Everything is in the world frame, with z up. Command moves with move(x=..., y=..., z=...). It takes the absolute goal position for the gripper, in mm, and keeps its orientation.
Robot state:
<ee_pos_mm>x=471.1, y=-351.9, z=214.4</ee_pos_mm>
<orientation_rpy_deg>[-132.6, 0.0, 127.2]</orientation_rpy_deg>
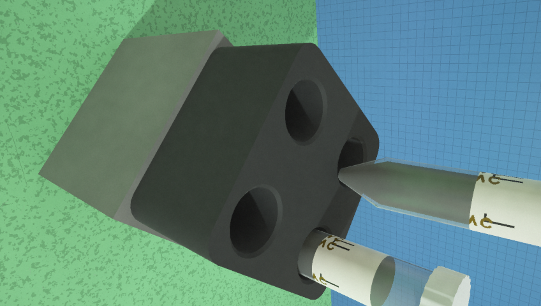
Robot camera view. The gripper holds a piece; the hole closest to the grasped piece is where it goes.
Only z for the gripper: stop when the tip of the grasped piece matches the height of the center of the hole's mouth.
move(x=471.1, y=-351.9, z=210.7)

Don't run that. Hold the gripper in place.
move(x=471.1, y=-351.9, z=214.4)
